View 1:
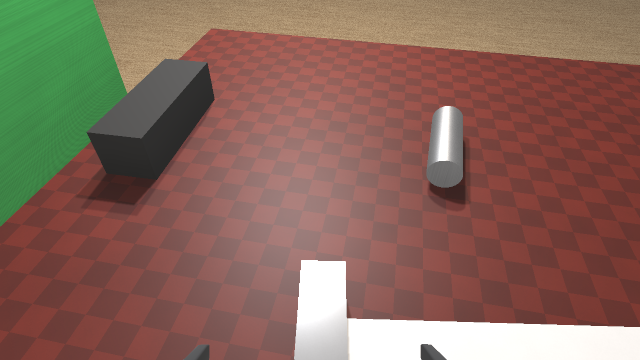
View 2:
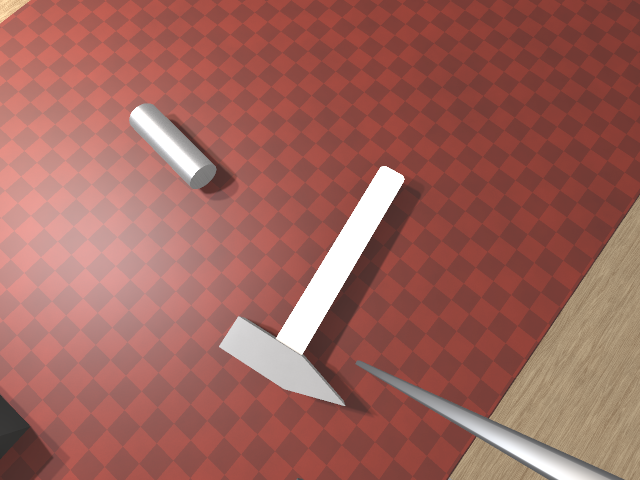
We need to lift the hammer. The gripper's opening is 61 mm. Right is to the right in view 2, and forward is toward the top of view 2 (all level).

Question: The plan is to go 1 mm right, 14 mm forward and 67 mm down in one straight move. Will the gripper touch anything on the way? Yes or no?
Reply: No
